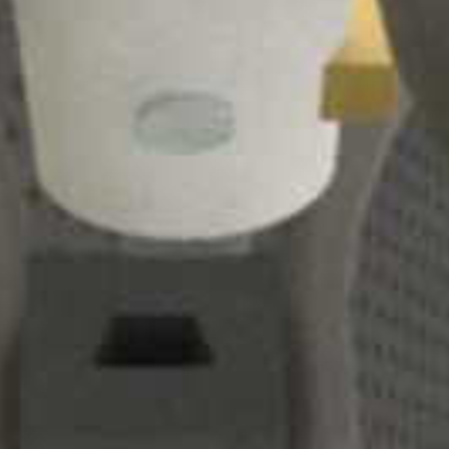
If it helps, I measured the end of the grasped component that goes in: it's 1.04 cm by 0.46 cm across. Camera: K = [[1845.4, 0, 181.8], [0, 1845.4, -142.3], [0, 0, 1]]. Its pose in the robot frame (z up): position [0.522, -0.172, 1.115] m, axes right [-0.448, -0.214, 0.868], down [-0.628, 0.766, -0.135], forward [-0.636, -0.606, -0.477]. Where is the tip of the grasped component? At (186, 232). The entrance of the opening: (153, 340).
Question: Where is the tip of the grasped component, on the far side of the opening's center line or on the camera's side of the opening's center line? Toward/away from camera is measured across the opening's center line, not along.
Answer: Far side

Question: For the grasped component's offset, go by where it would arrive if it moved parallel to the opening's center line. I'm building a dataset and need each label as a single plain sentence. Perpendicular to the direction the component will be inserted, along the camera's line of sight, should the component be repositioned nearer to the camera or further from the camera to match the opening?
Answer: It should be repositioned nearer to the camera.

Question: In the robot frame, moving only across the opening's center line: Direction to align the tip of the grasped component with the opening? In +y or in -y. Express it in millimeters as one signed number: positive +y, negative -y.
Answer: +3.5

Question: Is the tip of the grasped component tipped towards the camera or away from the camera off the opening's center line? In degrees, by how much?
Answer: 0 degrees

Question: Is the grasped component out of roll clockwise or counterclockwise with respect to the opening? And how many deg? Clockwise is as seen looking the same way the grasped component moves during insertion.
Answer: 0 degrees

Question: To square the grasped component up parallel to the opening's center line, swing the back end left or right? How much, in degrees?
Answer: Right, 1 degree

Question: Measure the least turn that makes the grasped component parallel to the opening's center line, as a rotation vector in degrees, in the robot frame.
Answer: [0, -1, 0]

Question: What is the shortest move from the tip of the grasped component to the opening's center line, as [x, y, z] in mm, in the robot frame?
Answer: [1.0, 3.5, -2.0]

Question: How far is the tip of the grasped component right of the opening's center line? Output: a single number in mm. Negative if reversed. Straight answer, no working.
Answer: +3.0

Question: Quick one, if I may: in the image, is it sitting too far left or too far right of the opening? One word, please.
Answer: right
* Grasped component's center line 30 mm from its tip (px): (183, 36)
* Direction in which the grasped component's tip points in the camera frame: [0.01, 0.62, 0.78]
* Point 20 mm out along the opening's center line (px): (150, 238)
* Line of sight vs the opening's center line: 24 degrees
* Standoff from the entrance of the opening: 15.3 mm
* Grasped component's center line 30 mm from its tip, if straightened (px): (188, 38)
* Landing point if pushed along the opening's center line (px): (186, 310)
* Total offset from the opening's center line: 4.1 mm
